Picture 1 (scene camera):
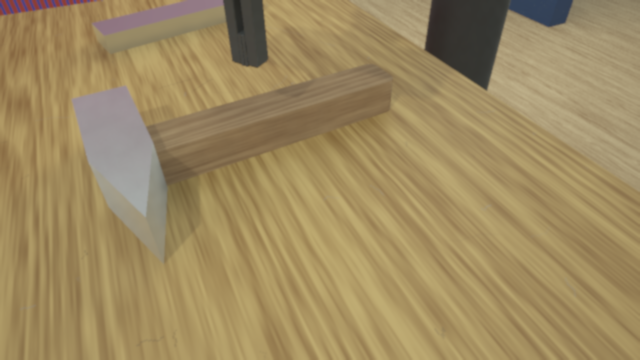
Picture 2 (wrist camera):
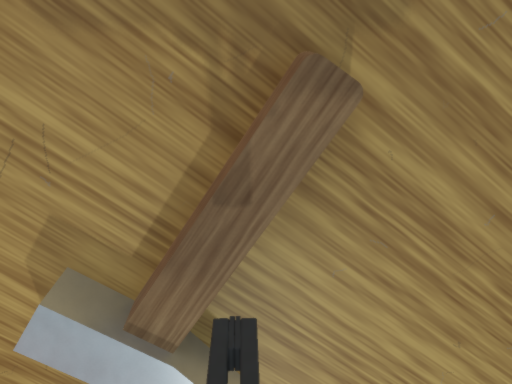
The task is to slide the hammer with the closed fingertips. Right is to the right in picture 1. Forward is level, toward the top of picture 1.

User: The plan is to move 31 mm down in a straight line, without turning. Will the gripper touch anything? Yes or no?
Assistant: No
